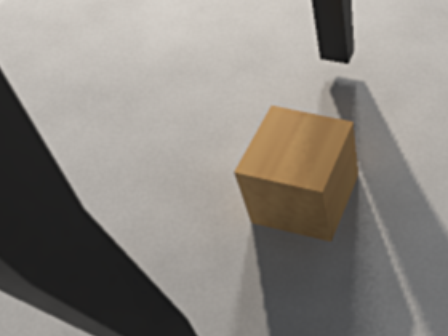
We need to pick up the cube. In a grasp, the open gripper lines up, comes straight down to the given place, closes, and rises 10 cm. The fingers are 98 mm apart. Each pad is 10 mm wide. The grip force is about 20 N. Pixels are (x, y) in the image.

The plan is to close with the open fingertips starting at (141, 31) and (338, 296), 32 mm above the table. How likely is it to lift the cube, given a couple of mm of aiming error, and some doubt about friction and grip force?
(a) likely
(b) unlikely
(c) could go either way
b
